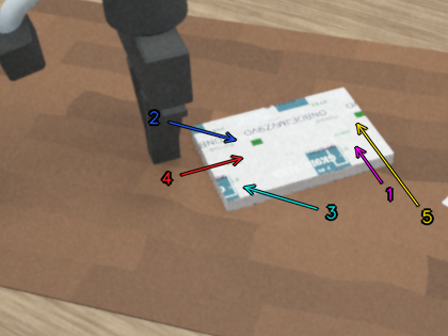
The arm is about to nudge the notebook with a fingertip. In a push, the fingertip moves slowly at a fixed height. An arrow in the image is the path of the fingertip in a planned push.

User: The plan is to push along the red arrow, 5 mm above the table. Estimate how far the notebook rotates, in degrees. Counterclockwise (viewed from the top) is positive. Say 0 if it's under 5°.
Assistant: 0
